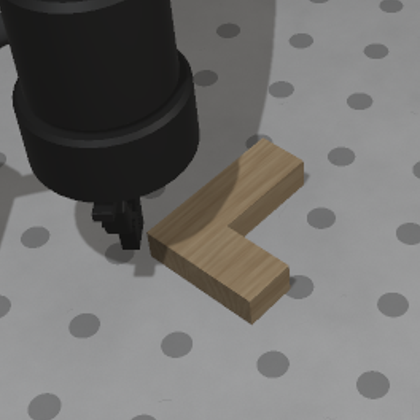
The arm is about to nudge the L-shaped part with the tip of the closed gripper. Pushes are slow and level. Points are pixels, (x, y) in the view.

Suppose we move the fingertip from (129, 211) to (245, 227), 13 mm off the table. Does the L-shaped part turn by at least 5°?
Yes.
